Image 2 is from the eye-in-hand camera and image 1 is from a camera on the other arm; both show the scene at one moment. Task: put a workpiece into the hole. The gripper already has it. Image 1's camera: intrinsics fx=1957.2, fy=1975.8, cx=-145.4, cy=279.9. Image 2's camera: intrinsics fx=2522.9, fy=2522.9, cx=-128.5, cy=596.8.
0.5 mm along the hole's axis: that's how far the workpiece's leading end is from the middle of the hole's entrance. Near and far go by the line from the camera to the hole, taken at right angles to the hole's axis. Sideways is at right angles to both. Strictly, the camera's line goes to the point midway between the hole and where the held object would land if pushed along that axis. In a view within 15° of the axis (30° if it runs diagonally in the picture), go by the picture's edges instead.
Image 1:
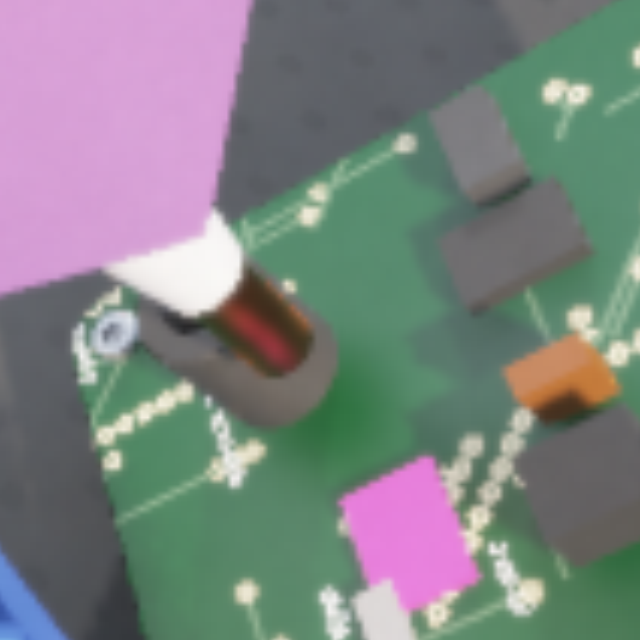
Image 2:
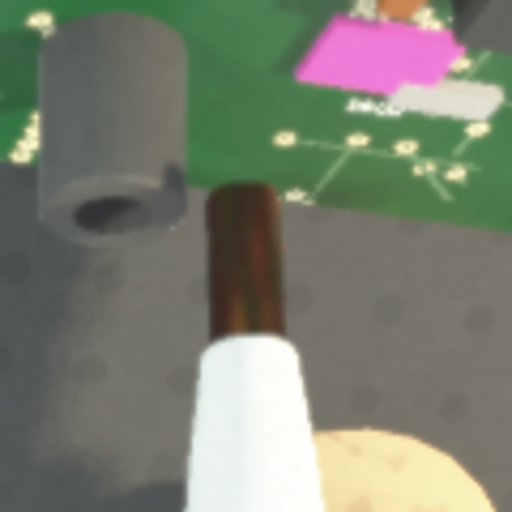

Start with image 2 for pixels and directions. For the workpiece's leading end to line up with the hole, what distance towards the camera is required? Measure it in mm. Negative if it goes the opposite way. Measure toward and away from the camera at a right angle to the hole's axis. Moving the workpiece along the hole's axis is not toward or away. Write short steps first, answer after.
Image 2: tip at [242, 199], hole at [112, 215]
Image 1: tip at [281, 345], hole at [192, 299]
Let g be the gap along the axis, d the offset away from image 2's camera, and s the offset to the right in image 2
s ≈ 9.7 mm
In image 2 it looks -1.1 mm out along the axis: 0.88 g + 0.48 d - 0.01 s = -1.1
In image 1 it looks -1.4 mm across the axis (down is positive): 0.99 d + 0.13 s = -1.4
Solving: g = 0.3 mm, d = -2.7 mm
So: -2.7
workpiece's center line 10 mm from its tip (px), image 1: [219, 289]
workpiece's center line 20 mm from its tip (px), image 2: [251, 443]
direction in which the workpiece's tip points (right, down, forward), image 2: [0.02, -0.93, 0.37]
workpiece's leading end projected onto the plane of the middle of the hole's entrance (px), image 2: [242, 193]
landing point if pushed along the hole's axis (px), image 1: [283, 347]
